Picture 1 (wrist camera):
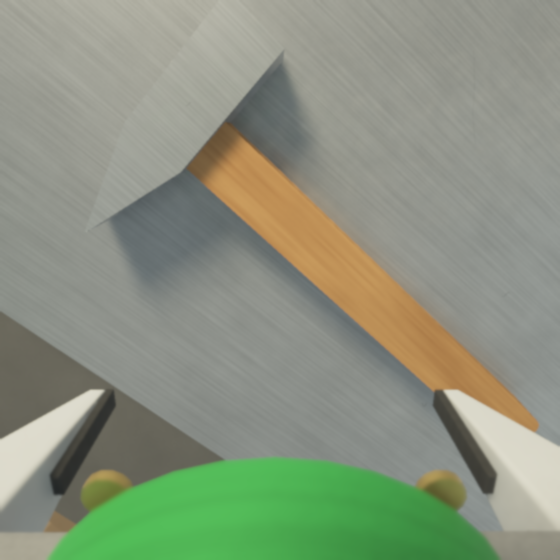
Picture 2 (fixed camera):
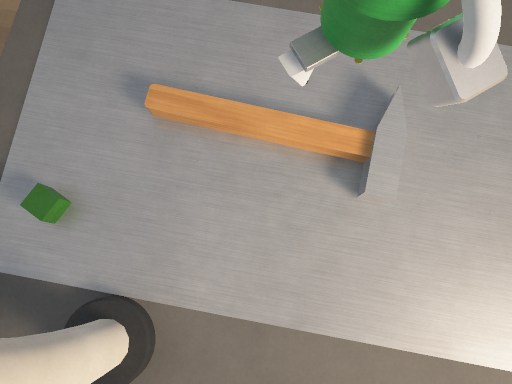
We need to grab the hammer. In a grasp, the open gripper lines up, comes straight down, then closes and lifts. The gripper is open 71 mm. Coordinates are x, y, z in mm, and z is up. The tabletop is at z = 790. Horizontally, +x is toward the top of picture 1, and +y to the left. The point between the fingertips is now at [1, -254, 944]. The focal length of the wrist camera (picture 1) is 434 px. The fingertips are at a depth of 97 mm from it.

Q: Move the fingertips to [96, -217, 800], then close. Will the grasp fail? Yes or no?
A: Yes

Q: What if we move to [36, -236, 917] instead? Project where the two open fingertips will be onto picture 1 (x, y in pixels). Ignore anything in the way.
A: [62, 217] and [341, 218]

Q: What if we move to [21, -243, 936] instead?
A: [66, 302] and [382, 302]

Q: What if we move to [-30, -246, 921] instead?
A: [127, 440] and [366, 440]

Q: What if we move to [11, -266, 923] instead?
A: [182, 315] and [453, 315]

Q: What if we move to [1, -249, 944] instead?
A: [89, 397] and [406, 396]

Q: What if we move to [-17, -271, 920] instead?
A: [208, 402] and [453, 402]

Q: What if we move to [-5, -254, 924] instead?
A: [143, 373] and [405, 373]
